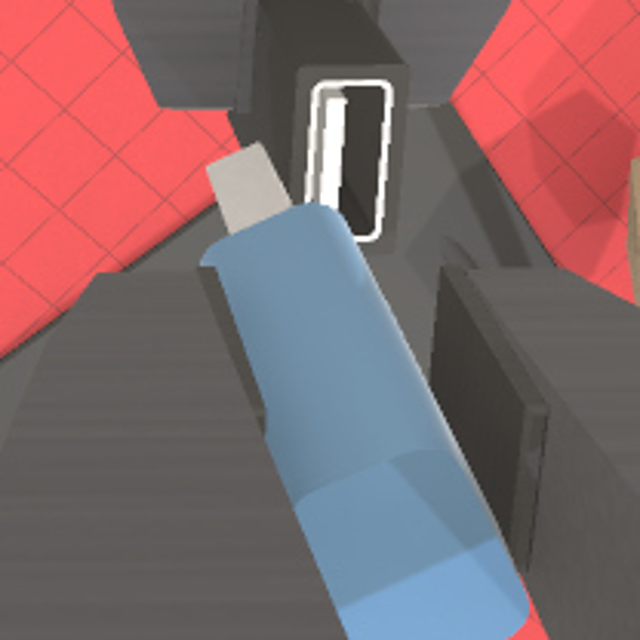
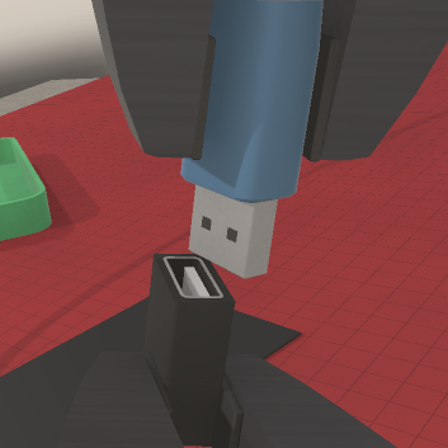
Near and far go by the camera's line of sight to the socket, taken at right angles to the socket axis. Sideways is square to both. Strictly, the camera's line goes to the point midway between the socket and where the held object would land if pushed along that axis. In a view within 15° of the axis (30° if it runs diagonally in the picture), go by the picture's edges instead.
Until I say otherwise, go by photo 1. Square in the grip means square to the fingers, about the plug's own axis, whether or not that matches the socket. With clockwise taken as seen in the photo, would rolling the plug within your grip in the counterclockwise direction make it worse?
Yes

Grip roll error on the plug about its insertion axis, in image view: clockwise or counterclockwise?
counterclockwise

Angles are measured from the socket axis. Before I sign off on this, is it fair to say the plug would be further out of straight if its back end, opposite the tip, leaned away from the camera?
Yes

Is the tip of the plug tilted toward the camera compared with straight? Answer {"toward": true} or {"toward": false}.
{"toward": true}

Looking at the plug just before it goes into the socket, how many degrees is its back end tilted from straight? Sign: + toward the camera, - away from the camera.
-1.5°

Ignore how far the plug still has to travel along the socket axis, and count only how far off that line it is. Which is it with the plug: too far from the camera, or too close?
Too far from the camera, 1 mm.

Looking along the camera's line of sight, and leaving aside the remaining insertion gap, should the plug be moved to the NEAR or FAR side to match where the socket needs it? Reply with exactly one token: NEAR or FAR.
NEAR

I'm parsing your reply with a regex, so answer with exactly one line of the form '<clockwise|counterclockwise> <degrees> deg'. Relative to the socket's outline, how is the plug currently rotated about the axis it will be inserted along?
counterclockwise 27.3 deg

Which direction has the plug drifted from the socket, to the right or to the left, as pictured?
It has drifted to the left.
